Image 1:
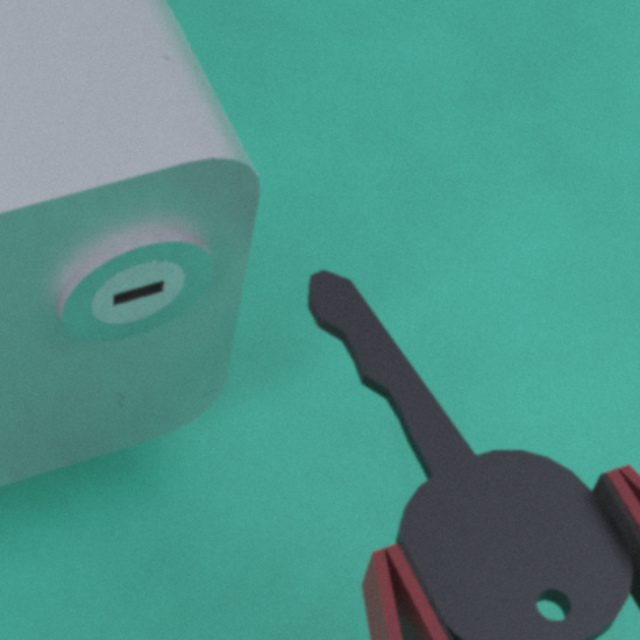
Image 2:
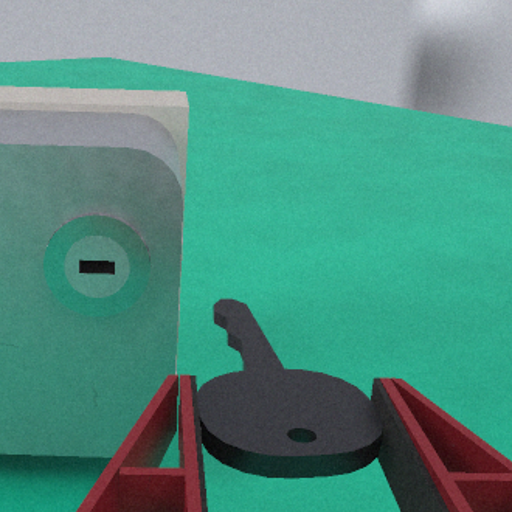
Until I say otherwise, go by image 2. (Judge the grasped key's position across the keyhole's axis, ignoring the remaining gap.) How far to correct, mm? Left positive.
25 mm
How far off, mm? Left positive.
-25 mm
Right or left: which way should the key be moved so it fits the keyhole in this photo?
left
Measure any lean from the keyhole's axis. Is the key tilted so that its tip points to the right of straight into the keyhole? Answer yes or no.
no
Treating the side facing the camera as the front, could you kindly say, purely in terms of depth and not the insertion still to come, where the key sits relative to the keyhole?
Behind it
